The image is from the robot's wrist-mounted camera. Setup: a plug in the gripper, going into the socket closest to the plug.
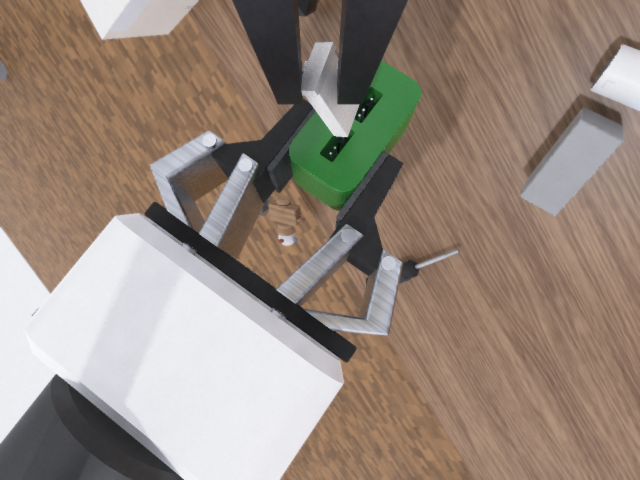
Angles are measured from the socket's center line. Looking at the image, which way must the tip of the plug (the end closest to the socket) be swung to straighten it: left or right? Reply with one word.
left
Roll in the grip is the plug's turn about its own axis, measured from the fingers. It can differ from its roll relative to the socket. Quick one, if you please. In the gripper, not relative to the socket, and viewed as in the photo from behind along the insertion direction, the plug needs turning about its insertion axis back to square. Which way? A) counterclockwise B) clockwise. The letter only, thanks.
A
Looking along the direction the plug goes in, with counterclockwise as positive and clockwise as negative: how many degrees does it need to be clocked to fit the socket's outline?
-16°
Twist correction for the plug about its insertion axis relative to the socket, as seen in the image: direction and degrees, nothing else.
clockwise 16°
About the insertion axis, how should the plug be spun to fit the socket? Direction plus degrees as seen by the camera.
CW 16°
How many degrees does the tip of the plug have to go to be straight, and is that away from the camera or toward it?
4°, away from the camera
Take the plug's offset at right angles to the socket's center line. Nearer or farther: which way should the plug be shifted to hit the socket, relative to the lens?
Nearer
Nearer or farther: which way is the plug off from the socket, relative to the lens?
Farther
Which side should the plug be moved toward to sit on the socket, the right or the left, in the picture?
left
